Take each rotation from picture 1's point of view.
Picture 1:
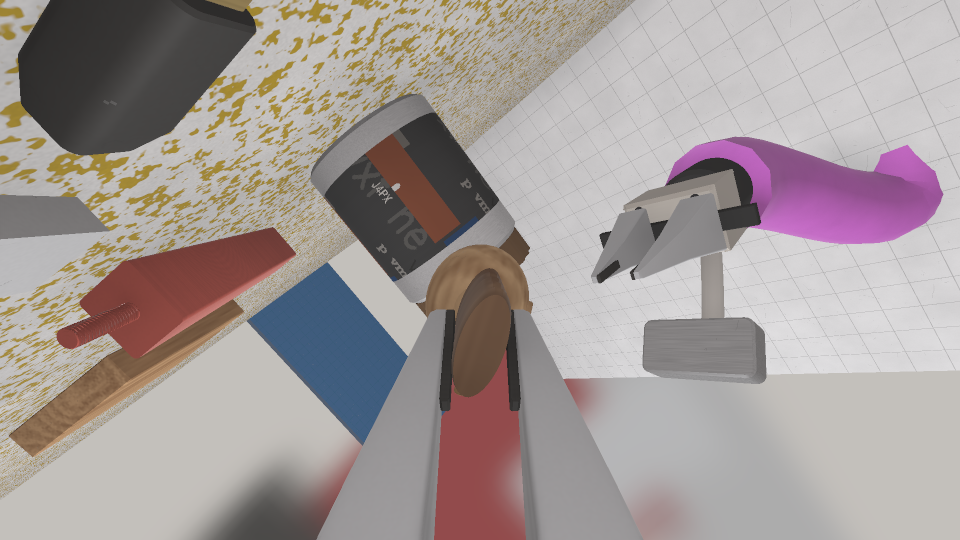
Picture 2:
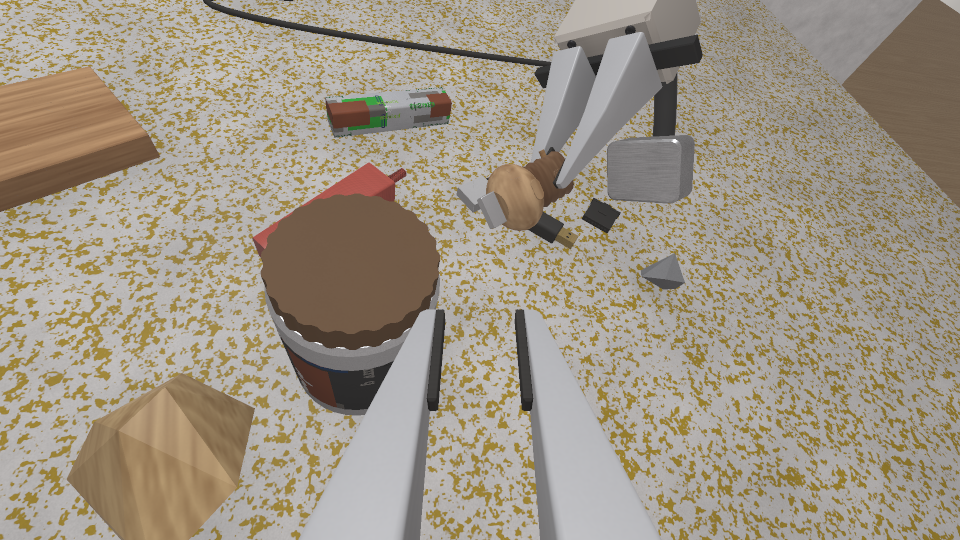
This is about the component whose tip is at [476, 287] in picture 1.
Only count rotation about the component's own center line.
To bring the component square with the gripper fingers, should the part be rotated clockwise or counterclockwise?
Counterclockwise

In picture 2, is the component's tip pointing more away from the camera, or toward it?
Toward

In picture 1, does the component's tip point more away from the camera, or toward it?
Away
